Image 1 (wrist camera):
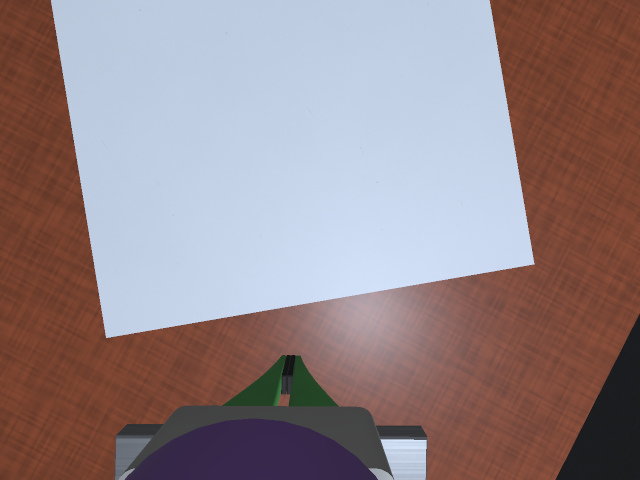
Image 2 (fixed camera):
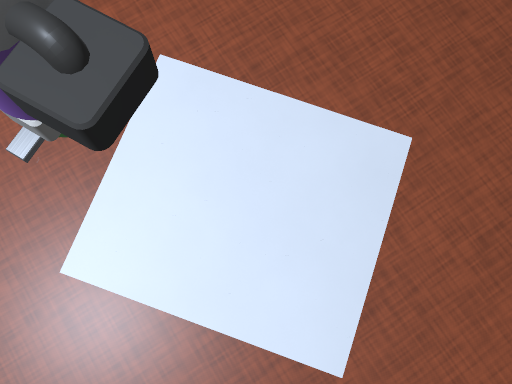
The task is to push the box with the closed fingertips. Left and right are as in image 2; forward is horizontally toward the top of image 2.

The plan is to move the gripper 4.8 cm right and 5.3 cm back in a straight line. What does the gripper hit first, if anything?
The box
